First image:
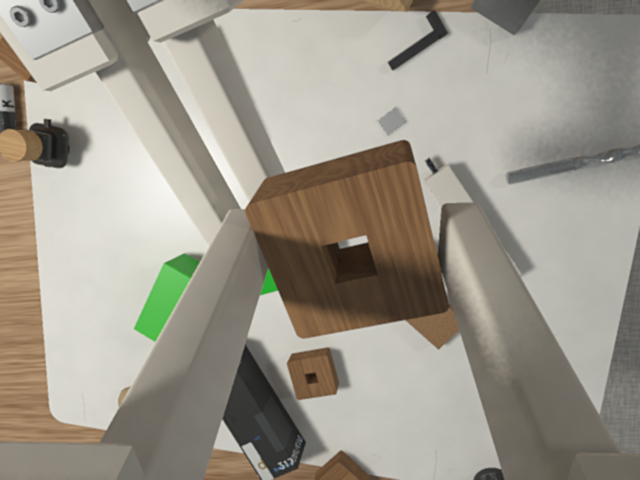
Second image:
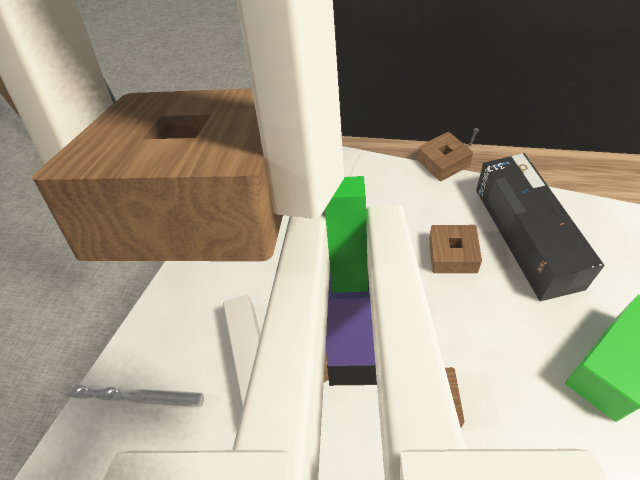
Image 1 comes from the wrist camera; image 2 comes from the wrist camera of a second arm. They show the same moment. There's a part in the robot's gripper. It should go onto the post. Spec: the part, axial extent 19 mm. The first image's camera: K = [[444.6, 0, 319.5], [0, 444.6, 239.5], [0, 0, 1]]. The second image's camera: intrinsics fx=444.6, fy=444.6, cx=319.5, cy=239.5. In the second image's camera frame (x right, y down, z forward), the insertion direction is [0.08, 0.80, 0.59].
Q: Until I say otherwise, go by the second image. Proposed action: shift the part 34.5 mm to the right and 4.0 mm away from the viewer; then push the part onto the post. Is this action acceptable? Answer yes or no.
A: No. Tilt the part's back end 2 deg away from the viewer, pivoting on its leading end. Roll it 3 deg anticlockwise, as seen from its back end. Then make that move, and slide it straight on.
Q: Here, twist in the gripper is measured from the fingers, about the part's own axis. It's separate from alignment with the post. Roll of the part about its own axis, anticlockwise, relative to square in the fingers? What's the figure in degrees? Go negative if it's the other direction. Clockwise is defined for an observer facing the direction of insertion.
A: +14
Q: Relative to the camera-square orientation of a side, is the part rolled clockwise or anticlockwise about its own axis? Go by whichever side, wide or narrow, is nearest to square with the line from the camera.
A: clockwise
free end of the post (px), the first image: [264, 280]
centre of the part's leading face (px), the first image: [353, 227]
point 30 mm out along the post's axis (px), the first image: [241, 346]
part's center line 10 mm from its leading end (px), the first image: [351, 243]
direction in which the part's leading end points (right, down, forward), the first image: [0.11, -0.45, 0.88]
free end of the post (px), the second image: [344, 186]
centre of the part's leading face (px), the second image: [199, 203]
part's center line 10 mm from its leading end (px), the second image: [188, 164]
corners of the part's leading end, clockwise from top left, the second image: [149, 162], [297, 158], [271, 262], [72, 261]
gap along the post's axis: 3.8 mm
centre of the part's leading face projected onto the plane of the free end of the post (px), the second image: [203, 217]
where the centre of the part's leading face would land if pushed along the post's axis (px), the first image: [353, 221]
